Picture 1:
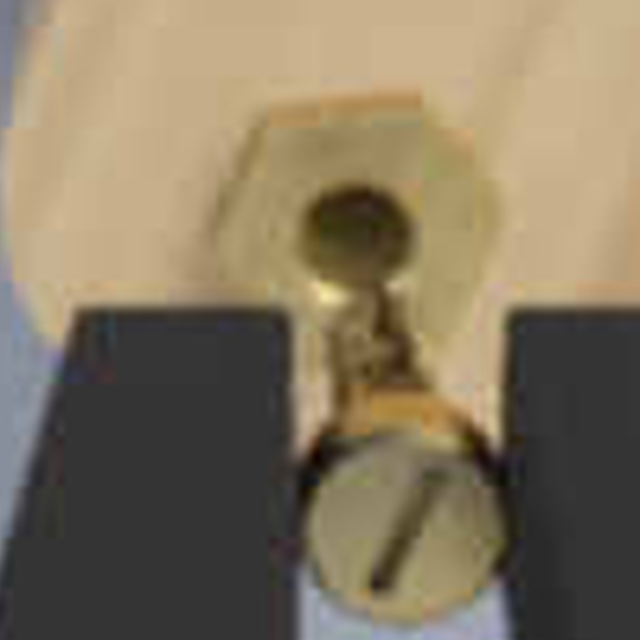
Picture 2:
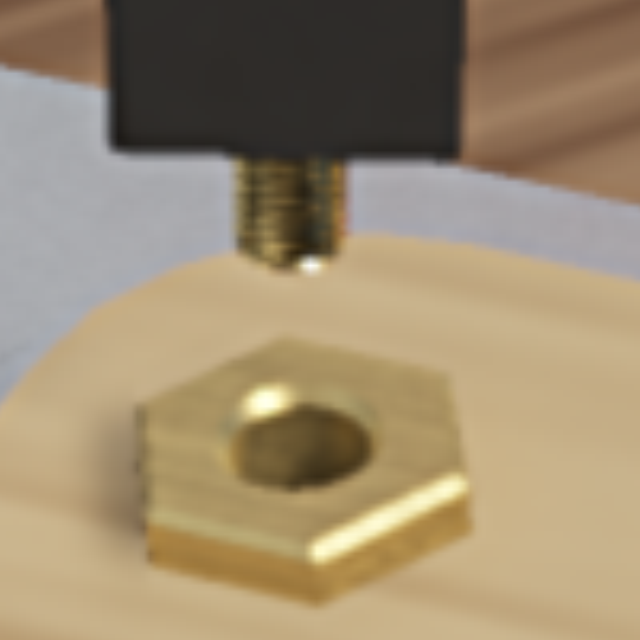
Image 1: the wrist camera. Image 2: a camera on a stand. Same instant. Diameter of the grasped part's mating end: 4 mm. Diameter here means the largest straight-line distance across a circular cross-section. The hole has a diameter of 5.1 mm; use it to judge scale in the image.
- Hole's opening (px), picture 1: (355, 243)
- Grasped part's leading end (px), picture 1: (375, 330)
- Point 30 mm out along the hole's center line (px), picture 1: (377, 611)
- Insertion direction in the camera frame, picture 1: [0.00, -0.32, 0.95]
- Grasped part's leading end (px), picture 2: (290, 240)
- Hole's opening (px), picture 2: (299, 437)
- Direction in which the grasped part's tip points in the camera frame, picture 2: [-0.02, 0.76, 0.65]
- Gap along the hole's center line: 9.0 mm
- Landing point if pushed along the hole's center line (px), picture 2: (307, 447)
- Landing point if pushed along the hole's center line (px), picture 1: (369, 236)
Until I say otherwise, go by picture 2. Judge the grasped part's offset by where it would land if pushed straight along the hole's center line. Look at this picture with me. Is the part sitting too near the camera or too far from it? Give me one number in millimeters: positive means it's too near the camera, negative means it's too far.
+0.6 mm
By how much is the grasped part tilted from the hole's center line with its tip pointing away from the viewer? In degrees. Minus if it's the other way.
2
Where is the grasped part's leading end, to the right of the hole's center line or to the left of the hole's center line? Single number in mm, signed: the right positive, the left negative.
0.3
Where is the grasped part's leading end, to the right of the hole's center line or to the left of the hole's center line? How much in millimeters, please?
0.3 mm right
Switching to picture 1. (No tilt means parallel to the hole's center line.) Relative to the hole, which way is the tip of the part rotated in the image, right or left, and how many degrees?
Left, 2 degrees
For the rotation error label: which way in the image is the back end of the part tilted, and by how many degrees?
Right, 2°
